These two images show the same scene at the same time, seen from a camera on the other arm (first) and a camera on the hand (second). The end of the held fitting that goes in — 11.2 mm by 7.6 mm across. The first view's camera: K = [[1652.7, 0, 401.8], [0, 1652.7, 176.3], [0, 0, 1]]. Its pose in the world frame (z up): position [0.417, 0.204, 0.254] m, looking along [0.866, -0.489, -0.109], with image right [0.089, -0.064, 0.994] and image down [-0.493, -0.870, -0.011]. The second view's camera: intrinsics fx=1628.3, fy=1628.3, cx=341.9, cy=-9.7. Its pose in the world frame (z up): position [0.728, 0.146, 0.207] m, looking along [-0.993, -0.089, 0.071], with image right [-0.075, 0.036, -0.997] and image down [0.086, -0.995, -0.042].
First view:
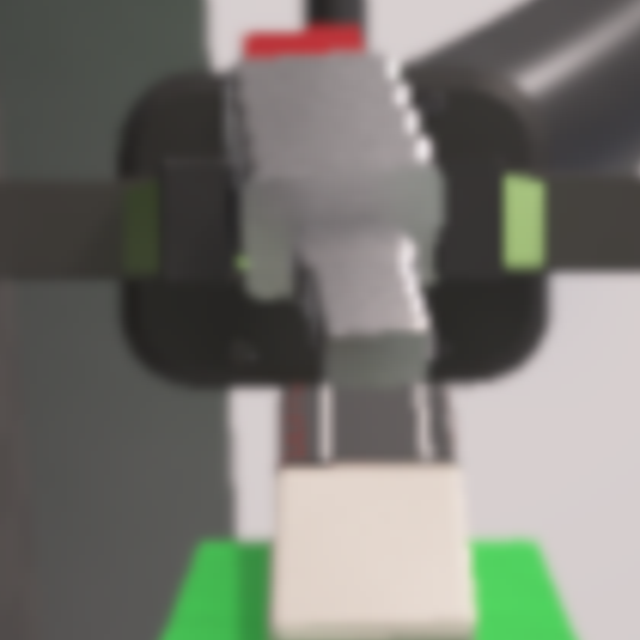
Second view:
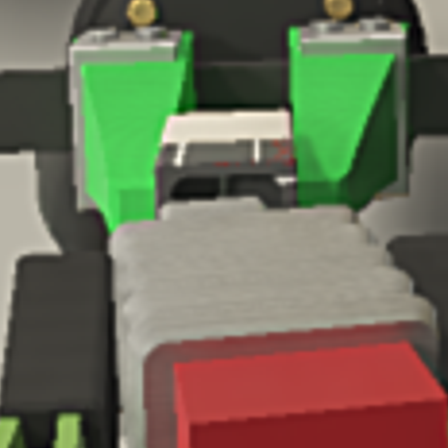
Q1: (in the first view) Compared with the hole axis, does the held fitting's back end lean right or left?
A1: left

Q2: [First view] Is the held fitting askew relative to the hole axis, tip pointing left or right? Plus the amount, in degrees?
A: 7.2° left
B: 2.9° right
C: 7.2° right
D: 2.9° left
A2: C

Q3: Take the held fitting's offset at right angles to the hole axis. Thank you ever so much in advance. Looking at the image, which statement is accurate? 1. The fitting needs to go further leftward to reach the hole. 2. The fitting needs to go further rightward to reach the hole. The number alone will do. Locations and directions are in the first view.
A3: 1

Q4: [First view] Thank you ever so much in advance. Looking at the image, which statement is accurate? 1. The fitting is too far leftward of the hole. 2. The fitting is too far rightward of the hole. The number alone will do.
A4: 2

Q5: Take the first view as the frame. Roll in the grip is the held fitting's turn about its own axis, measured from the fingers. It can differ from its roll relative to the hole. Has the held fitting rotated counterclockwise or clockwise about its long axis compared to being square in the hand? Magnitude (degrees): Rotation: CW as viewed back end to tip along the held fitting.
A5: 0.0°
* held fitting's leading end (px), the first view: (376, 359)
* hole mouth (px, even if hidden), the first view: (365, 437)
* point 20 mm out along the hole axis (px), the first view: (361, 322)
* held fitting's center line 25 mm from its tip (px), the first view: (344, 237)
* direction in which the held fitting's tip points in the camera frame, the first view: [0.16, 0.48, -0.86]
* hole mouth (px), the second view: (227, 214)
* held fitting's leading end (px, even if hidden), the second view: (211, 233)
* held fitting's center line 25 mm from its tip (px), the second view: (238, 297)
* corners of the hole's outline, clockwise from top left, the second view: (170, 177), (280, 172), (283, 250), (173, 255)
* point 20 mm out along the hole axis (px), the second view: (223, 258)
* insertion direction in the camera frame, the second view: [-0.05, -0.09, 0.99]
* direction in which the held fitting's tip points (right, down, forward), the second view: [-0.18, -0.09, 0.98]
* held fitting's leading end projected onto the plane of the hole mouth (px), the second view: (214, 208)
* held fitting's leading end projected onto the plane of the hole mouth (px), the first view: (379, 431)
